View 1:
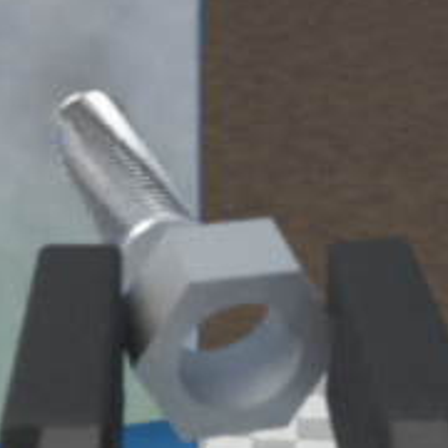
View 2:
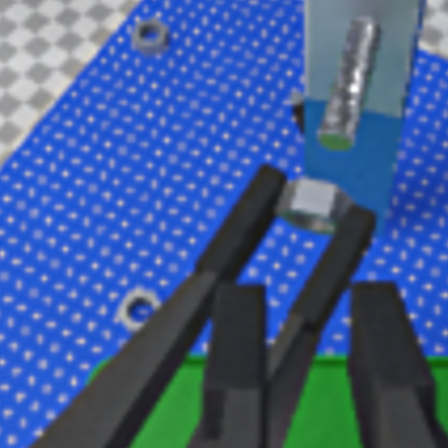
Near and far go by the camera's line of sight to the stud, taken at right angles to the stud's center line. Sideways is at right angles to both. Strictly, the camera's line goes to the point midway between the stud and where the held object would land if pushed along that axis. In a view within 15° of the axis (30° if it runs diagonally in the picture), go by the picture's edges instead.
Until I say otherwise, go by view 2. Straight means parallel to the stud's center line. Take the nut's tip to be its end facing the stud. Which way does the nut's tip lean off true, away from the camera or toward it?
Toward
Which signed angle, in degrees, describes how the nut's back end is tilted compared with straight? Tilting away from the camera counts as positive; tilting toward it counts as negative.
+7.7°
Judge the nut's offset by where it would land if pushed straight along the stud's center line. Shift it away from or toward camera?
Away
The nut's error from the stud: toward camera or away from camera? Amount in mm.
Toward camera, 5.4 mm.
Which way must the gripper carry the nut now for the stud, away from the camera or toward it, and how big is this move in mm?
Away from the camera, 5.4 mm.
